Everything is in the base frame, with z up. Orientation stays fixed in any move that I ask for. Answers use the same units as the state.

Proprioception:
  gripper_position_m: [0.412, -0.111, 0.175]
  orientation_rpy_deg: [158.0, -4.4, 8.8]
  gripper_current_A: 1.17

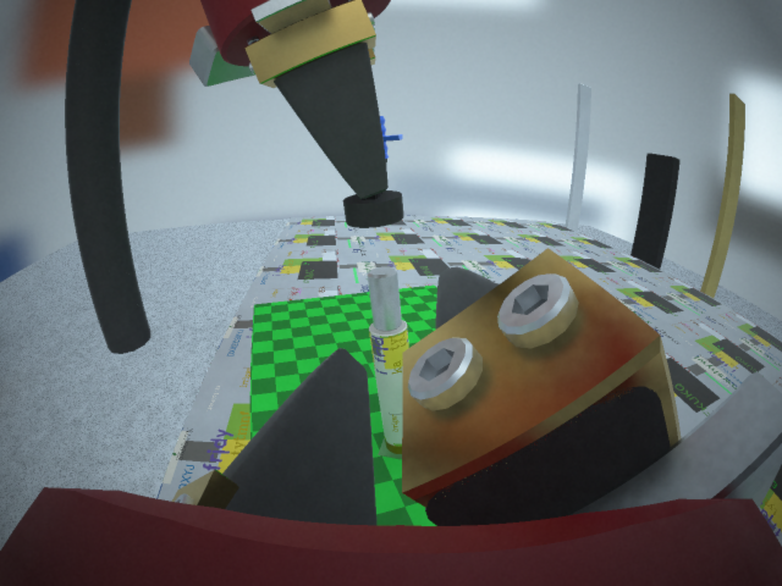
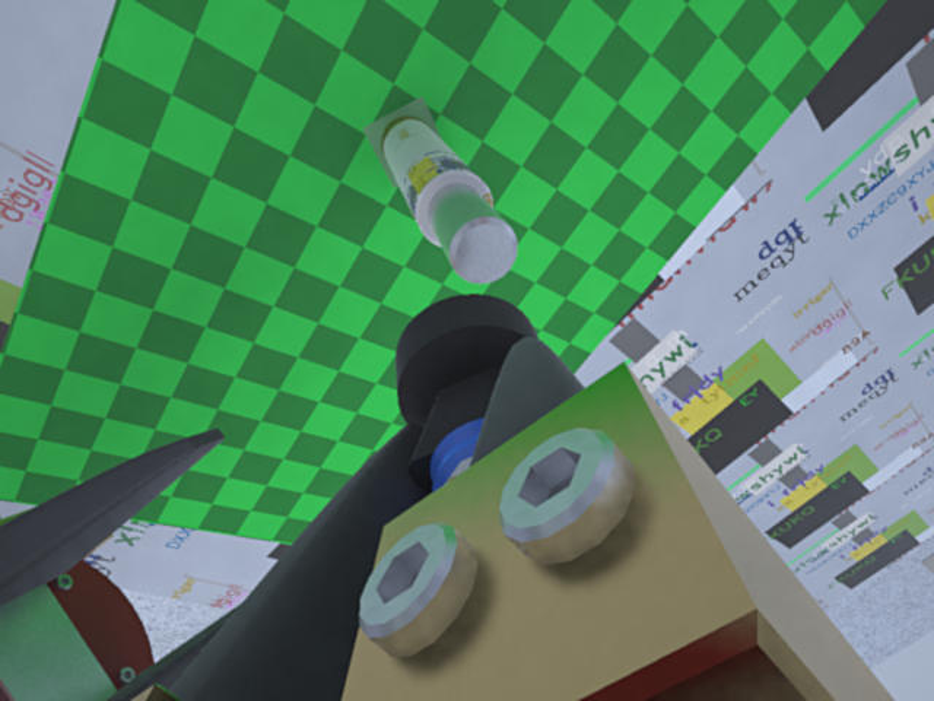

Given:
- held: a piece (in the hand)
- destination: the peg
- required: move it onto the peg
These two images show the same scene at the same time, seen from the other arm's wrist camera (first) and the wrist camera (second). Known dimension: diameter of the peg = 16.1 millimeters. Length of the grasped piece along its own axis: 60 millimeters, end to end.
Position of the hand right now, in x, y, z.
[0.412, -0.111, 0.175]
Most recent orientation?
[158.0, -4.4, 8.8]
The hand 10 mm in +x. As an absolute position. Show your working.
Now at [0.412, -0.111, 0.175]
Move by [0.010, 0.000, 0.000]
x: 0.412 + 0.010 = 0.422
y: -0.111 + 0.000 = -0.111
z: 0.175 + 0.000 = 0.175
So: [0.422, -0.111, 0.175]
